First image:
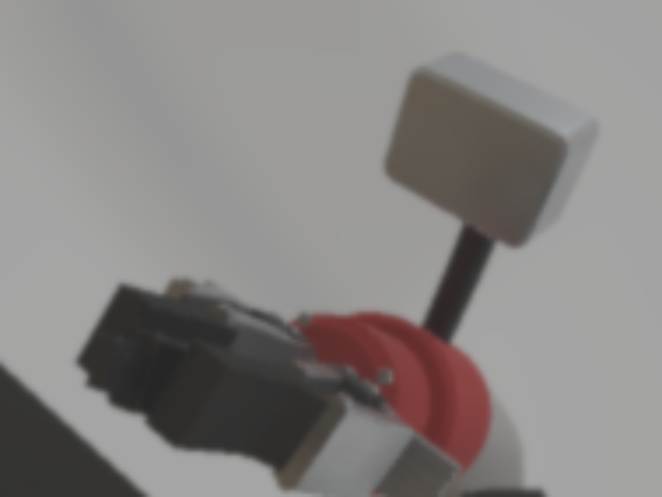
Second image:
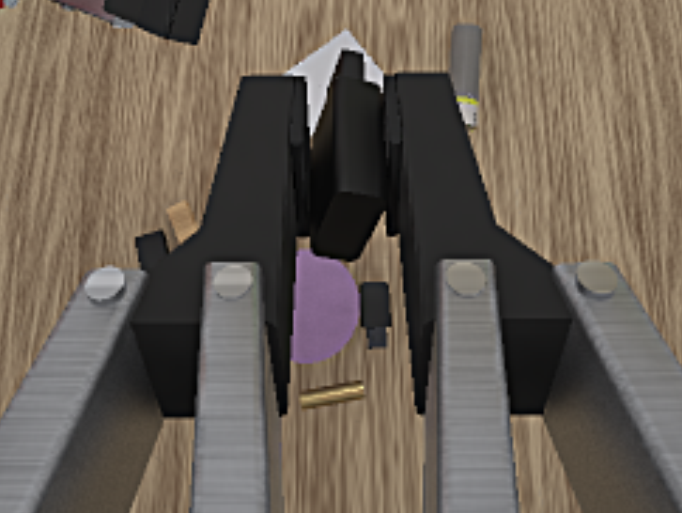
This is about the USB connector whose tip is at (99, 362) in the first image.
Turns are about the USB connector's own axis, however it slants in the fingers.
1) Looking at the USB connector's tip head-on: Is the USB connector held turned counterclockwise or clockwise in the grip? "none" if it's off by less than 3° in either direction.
counterclockwise
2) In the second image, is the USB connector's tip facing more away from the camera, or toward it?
away
